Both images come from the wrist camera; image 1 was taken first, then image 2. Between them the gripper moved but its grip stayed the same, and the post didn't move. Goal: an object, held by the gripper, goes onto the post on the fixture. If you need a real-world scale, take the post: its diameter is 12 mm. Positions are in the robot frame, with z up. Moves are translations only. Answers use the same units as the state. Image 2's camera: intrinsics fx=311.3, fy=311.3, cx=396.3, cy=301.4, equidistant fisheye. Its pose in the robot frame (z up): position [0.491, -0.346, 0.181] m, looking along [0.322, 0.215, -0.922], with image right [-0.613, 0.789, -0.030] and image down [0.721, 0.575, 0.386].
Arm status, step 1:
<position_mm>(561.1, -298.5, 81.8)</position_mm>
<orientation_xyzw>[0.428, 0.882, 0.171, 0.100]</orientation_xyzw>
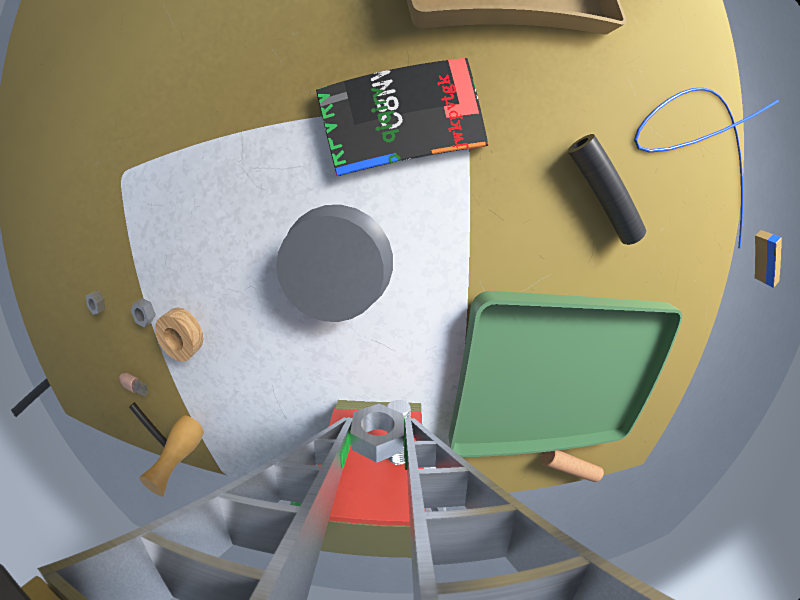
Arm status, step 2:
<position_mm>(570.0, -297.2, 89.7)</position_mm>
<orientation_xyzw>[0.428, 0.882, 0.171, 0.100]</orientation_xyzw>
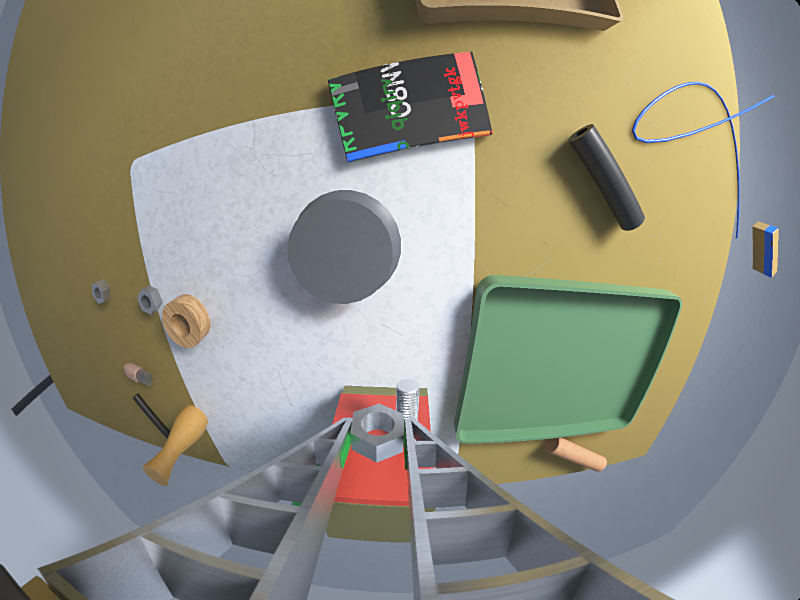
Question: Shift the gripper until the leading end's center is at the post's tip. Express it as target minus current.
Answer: (-4.2, 11.8, -41.7)
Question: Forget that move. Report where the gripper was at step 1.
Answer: (561.1, -298.5, 81.8)
